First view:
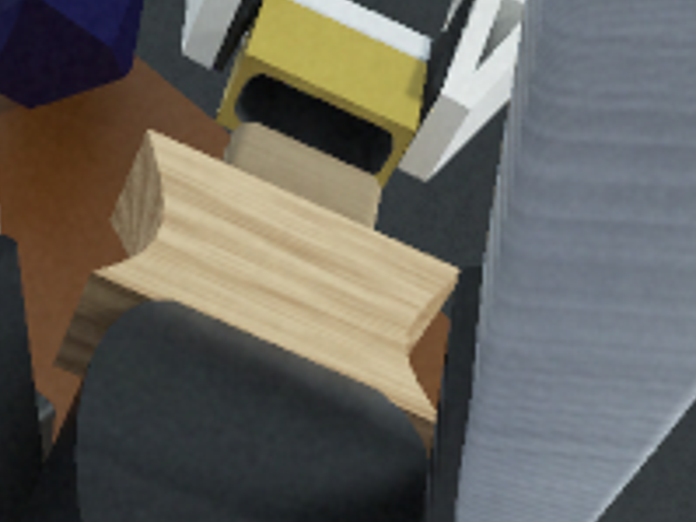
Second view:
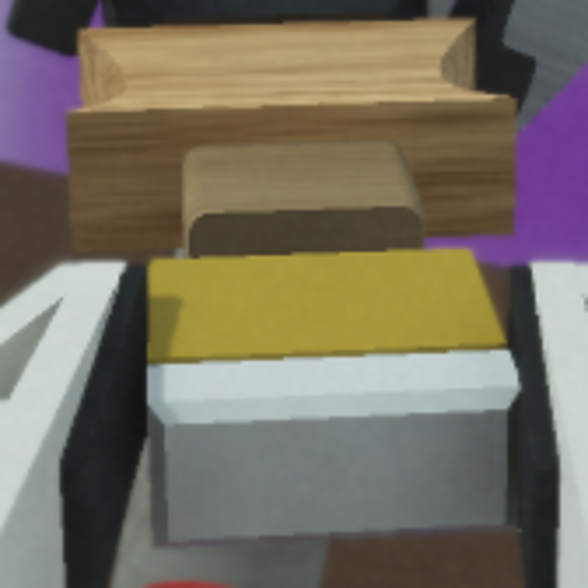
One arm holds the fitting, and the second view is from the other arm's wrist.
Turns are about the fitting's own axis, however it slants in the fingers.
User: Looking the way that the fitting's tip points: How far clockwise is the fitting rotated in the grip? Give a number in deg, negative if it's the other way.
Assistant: +23.2

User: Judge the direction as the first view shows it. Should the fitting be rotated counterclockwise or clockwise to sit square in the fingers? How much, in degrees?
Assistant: 23.2° counterclockwise

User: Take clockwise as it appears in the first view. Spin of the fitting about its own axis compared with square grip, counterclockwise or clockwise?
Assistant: Clockwise

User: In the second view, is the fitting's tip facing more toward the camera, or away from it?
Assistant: Toward

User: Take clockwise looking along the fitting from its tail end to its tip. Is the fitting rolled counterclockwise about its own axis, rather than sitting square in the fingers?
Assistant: No
